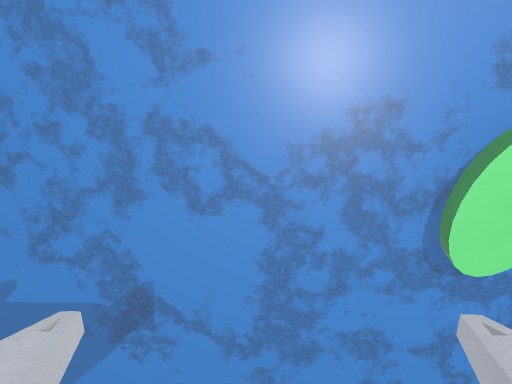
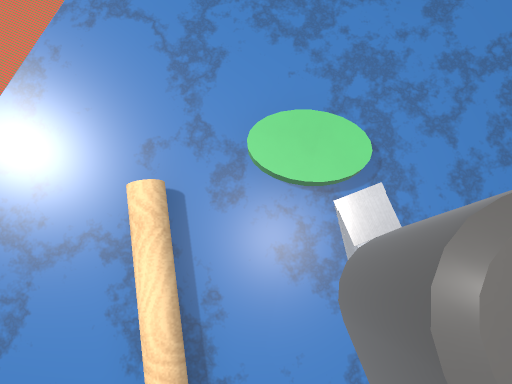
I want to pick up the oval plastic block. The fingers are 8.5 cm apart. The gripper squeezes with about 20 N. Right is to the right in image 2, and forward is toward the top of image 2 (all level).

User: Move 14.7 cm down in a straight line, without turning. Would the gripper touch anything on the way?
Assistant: No.
